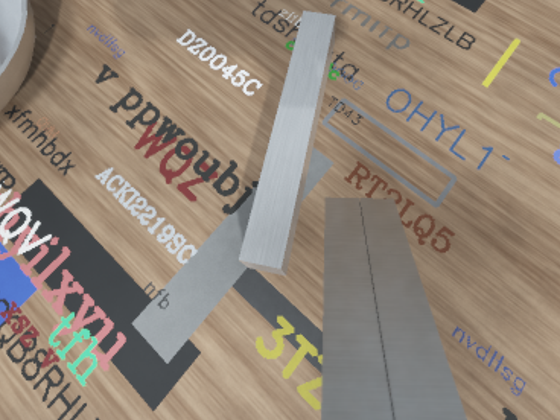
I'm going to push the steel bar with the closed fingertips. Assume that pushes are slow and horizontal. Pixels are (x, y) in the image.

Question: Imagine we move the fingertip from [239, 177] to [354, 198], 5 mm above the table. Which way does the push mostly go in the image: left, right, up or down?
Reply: right

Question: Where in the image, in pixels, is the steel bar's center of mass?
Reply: [295, 131]

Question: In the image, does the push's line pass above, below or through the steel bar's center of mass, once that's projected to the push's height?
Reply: Below it

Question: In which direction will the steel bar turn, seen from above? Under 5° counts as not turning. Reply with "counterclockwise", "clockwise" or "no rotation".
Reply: counterclockwise
